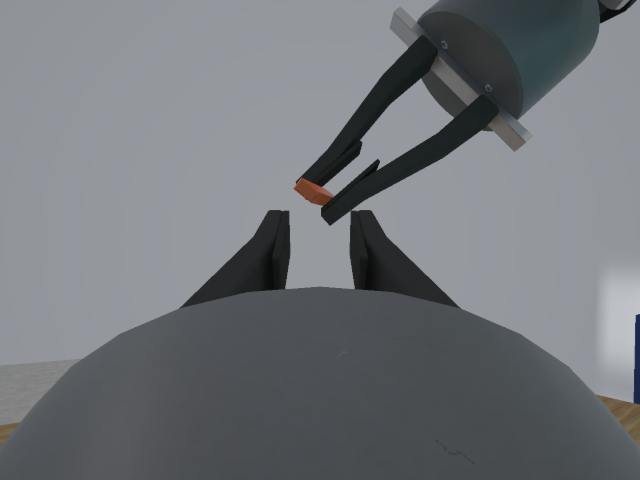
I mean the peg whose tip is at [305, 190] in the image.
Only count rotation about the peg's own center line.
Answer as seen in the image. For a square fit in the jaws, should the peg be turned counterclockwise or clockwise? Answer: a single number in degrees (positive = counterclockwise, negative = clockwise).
-8.8
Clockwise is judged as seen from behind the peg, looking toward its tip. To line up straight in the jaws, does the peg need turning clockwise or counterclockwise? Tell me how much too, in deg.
counterclockwise, 8.8°
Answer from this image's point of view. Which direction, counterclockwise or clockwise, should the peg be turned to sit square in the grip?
clockwise
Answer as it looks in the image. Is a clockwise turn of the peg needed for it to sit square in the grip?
yes
